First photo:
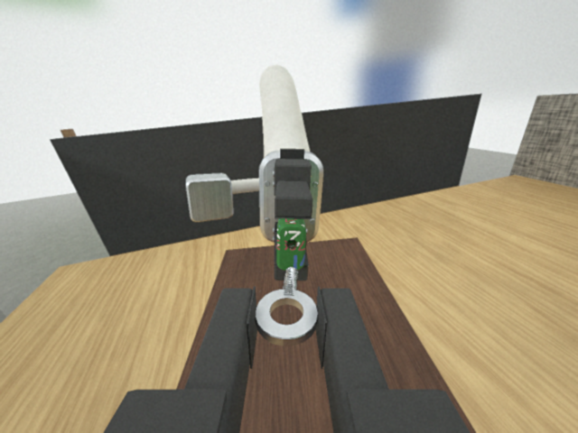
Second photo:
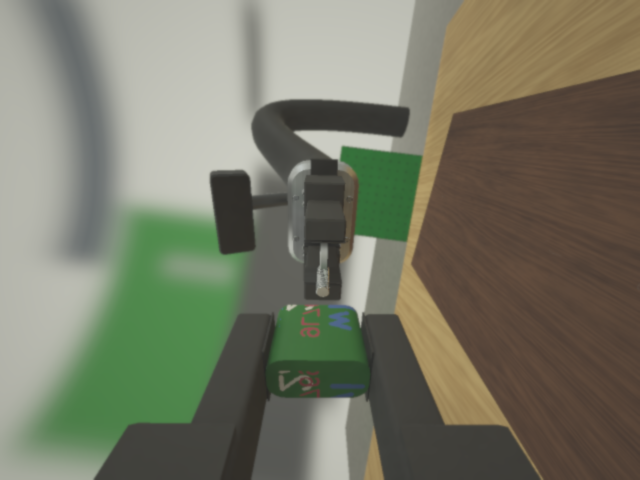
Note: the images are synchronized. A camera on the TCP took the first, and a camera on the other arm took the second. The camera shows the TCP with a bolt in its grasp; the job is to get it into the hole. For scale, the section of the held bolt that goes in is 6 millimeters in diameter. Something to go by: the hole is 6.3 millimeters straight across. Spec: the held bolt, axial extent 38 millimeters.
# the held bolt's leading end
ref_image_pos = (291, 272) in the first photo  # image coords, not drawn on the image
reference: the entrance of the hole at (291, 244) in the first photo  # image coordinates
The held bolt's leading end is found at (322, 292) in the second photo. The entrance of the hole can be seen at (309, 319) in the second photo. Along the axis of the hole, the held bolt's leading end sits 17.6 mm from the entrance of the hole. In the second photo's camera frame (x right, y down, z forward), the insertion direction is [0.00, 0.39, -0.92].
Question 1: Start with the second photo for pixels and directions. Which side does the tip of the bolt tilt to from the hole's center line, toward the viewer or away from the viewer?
Away
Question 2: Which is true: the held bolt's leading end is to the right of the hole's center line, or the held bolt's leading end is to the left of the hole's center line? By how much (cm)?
0.54 cm right
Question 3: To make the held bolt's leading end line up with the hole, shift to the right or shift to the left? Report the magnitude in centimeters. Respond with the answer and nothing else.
0.54 cm left
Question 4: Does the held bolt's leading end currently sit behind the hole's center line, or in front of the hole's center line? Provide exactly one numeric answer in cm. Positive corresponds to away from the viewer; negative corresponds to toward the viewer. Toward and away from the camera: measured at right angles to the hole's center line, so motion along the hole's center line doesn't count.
-0.03
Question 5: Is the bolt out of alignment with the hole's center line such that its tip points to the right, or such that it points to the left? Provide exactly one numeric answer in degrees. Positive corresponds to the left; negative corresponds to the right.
+1
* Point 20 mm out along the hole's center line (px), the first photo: (292, 265)
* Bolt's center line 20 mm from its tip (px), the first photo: (288, 302)
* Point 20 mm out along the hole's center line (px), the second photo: (311, 289)
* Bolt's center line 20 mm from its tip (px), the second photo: (323, 266)
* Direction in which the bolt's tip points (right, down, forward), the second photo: [-0.03, 0.48, -0.88]
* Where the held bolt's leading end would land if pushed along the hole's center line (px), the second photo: (323, 319)
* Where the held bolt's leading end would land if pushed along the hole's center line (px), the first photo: (291, 252)
